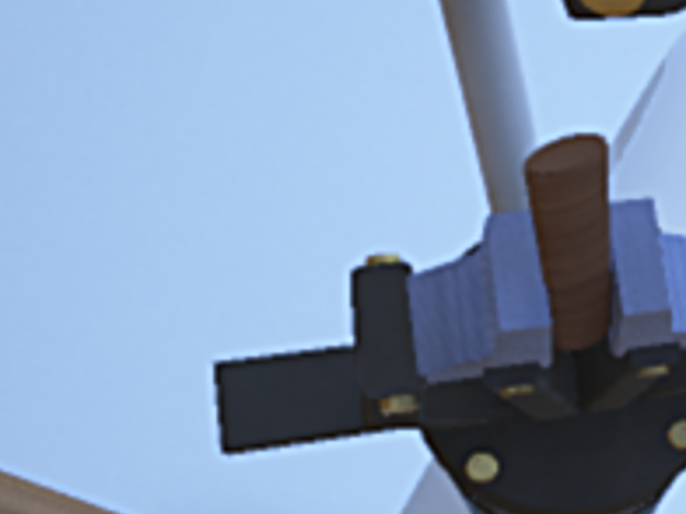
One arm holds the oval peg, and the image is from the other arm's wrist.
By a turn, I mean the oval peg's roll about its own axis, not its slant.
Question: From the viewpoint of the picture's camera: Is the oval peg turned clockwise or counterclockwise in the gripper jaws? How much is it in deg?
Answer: 17° counterclockwise
